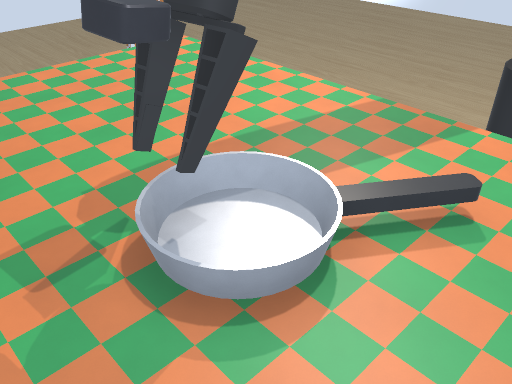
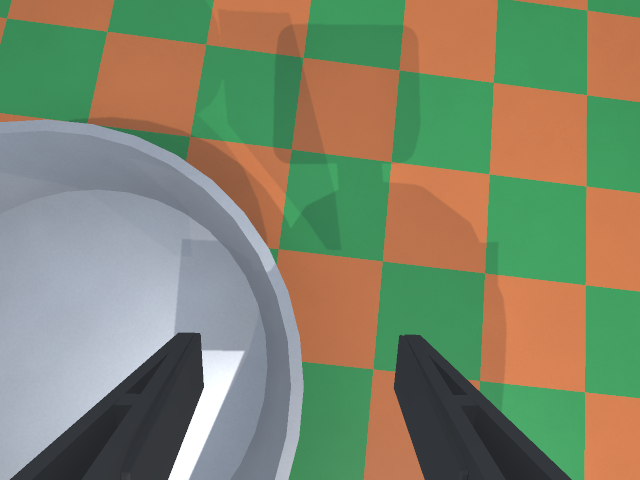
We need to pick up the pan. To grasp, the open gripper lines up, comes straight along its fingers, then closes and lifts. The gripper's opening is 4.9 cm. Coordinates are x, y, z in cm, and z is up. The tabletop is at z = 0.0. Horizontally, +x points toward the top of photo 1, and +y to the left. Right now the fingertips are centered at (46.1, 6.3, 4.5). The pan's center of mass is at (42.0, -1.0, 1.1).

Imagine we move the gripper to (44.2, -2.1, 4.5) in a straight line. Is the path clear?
Yes.
